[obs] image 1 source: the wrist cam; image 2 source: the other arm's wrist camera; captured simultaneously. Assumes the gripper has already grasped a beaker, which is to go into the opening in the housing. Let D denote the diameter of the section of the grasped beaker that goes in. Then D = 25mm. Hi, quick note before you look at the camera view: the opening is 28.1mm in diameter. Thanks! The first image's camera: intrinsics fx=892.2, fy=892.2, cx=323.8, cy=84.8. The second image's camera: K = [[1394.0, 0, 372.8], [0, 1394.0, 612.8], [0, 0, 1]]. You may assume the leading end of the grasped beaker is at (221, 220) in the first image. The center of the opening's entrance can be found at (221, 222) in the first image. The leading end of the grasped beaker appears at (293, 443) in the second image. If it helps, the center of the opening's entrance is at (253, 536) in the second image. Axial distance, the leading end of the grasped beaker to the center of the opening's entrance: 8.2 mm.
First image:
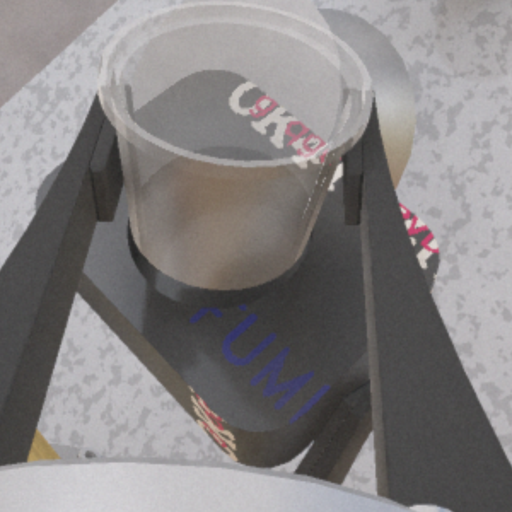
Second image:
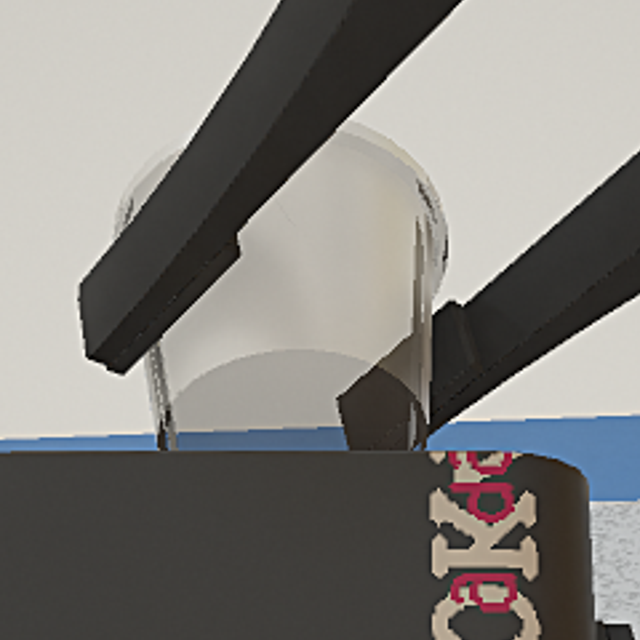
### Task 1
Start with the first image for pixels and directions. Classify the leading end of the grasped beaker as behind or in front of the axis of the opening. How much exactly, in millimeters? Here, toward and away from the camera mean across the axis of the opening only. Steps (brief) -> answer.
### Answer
The first image: leading end at (221, 220), opening at (221, 222)
The second image: leading end at (293, 443), opening at (253, 536)
Let g be the gap along the axis, d the offset away from the first image's camera, and s the offset to the right in the first image
s ≈ 0.0 mm
In the first image it looks 0.2 mm out along the axis: 0.51 g + 0.86 d = 0.2
In the second image it looks 8.7 mm out along the axis: 0.94 g - 0.22 d - 0.26 s = 8.7
Solving: g = 8.2 mm, d = -4.6 mm
=> In front, 4.6 mm
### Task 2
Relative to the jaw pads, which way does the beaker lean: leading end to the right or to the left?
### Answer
Left
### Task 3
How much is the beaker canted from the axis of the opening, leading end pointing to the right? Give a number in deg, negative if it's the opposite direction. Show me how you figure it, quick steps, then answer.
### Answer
Leading end at (221, 220)
20 mm back along its center line: (234, 110)
If it were straight, that would be at (210, 137)
The difference has a component of 27.2 px to the right
At about 7.99 px/mm, that's 27.2 / 7.99 = 3.4 mm
Its back end leans asin(3.4 / 20) = 10° that way, so its leading end points to the left
=> -10
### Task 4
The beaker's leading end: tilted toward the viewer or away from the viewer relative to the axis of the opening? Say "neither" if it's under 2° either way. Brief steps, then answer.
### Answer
If it were straight, the beaker would be seen about 31° from end-on
It's seen about 44° from end-on
Its back end leans 44 - 31 = 13° away from the viewer, so its leading end points toward the viewer
=> Toward
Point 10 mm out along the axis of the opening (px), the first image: (216, 186)
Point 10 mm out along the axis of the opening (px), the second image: (255, 437)
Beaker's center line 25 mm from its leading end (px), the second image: (281, 254)
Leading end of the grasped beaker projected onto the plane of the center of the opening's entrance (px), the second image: (292, 526)
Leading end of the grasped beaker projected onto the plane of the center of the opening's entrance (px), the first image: (224, 248)
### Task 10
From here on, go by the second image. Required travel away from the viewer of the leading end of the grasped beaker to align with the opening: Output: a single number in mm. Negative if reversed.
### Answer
2.9
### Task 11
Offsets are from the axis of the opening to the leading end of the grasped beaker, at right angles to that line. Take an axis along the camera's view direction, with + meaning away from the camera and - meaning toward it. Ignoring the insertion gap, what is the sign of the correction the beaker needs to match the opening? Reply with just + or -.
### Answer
+
